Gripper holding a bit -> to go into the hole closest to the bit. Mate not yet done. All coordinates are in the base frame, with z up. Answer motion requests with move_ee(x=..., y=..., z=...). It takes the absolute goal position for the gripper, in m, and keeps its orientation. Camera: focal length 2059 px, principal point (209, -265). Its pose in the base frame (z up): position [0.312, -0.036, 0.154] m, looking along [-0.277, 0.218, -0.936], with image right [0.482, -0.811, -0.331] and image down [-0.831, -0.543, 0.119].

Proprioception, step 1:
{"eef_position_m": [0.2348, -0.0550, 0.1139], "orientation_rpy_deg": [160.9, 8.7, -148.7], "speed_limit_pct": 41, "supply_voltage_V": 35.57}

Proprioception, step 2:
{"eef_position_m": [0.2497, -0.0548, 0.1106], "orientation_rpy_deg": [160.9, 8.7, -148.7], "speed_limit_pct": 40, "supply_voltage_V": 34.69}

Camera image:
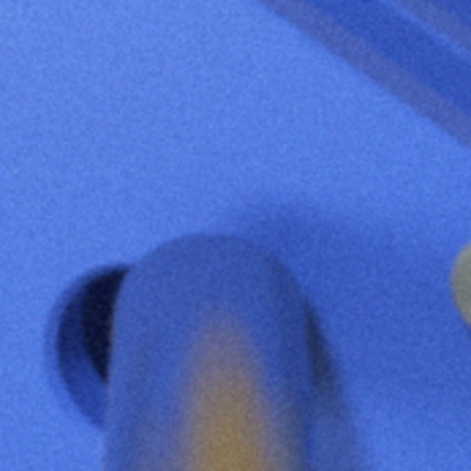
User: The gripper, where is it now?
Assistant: [0.2497, -0.0548, 0.1106]
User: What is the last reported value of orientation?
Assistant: [160.9, 8.7, -148.7]
